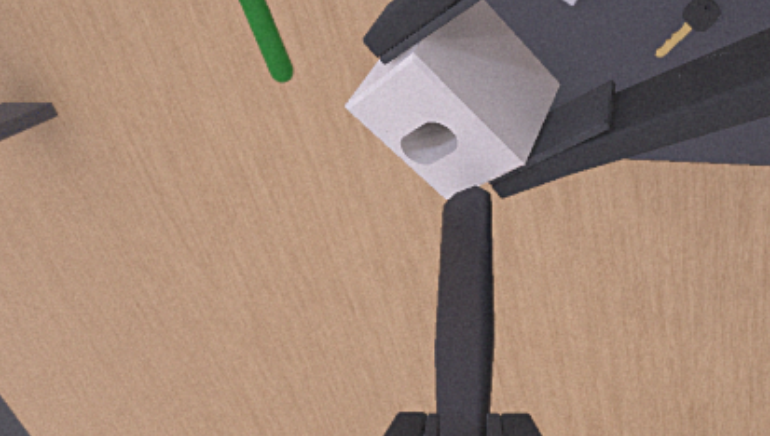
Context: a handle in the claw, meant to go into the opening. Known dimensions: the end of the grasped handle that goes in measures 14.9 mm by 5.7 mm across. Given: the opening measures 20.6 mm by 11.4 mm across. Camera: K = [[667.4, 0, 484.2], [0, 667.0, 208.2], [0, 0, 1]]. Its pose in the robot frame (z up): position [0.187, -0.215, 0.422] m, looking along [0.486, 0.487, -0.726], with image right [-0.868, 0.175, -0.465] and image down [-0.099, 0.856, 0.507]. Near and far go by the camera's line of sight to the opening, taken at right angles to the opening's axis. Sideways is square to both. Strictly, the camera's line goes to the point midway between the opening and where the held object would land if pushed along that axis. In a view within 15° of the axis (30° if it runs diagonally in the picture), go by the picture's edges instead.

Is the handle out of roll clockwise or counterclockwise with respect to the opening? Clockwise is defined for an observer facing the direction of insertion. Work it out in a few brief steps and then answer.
Across its leading end, its midline runs from [453, 198] to [480, 188]
Matched to the opening, that would run from [456, 201] to [477, 185]
So it's rolled about 18° clockwise
Answer: clockwise

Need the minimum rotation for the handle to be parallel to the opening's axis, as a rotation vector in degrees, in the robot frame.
[-2, 21, -6]

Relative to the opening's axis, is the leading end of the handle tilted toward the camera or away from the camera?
away

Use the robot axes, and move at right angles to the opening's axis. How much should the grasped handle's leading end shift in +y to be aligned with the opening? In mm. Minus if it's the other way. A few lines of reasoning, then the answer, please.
Move right ≈ -16.2 mm, along [-0.77, 0.60, -0.22]
Move away from the camera ≈ -7.3 mm, along [0.63, 0.76, -0.16]
y: -16.2 × 0.6 + -7.3 × 0.76 = -15.3 mm
Answer: -15.3

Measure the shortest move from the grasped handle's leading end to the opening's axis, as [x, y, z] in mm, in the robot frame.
[7.9, -15.2, 4.7]

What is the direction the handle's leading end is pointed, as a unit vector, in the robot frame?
[0.44, -0.21, -0.88]

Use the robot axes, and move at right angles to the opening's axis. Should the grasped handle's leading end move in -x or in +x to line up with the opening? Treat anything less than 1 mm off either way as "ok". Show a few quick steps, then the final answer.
Move right ≈ -16.2 mm, along [-0.77, 0.60, -0.22]
Move away from the camera ≈ -7.3 mm, along [0.63, 0.76, -0.16]
x: -16.2 × -0.77 + -7.3 × 0.63 = 7.9 mm
Answer: +x

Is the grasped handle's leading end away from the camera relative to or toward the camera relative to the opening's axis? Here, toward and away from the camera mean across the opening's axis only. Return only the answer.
away

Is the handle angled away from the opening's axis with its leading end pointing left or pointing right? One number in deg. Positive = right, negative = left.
-15

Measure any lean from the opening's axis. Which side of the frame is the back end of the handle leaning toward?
Right

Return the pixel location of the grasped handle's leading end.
[467, 193]

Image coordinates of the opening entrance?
[428, 144]

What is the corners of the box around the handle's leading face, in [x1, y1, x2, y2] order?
[452, 185, 481, 201]

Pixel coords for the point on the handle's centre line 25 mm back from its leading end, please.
[466, 256]

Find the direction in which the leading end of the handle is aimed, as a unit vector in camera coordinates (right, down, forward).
[-0.01, -0.66, 0.75]

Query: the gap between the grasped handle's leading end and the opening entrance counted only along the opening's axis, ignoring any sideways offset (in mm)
3.1 mm

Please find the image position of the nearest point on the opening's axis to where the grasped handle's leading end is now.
[424, 151]

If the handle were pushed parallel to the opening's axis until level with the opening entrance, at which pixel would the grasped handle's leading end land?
[470, 185]

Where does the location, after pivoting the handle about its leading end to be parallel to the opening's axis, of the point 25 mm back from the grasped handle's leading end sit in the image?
[433, 260]
